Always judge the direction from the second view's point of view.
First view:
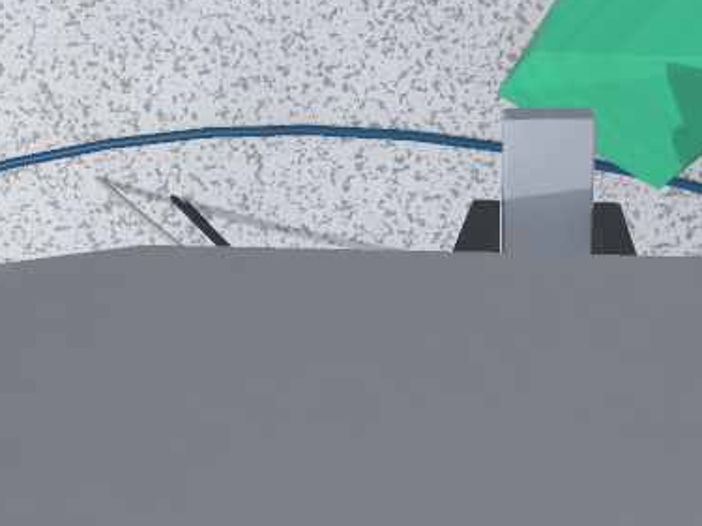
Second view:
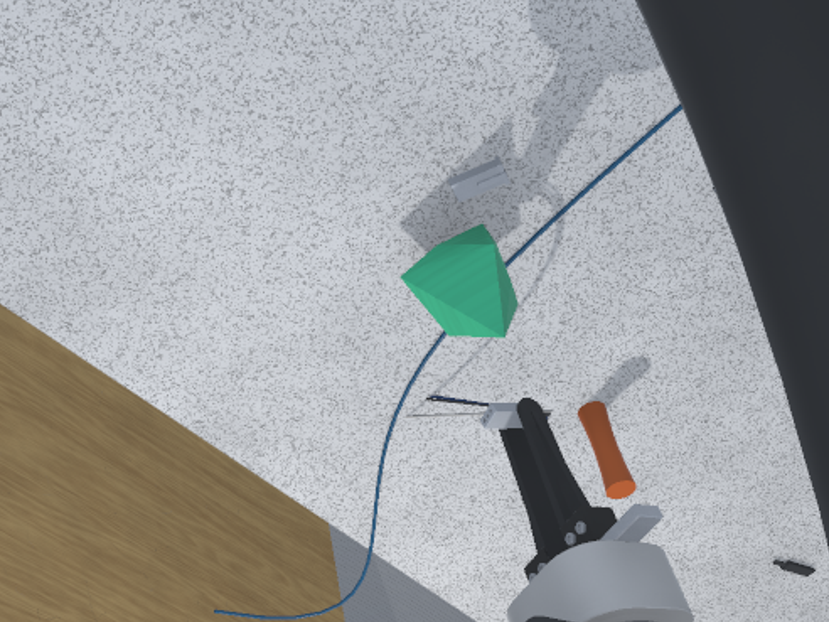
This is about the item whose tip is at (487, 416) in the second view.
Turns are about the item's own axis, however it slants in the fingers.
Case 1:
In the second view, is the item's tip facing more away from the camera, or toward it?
Toward
